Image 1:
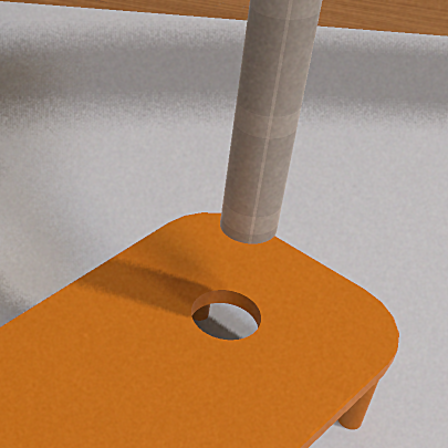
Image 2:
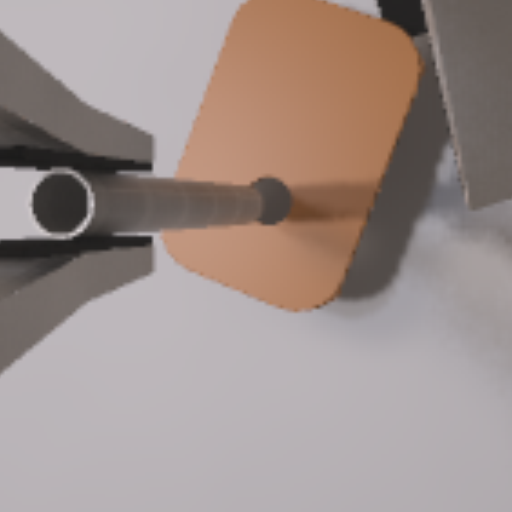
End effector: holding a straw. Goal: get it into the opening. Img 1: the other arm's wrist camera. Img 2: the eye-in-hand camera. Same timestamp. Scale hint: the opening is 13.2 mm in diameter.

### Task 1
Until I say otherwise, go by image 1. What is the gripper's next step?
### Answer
Move the straw 1 mm closer to the camera. Then guide it straight in.
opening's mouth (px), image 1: (226, 314)
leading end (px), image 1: (248, 225)
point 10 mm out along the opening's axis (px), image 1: (232, 275)
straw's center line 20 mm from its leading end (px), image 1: (265, 125)
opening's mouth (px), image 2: (268, 200)
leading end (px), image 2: (244, 205)
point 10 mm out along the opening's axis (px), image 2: (258, 200)
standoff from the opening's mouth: 21 mm
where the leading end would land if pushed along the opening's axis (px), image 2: (265, 206)
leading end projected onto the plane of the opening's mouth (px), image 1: (232, 310)
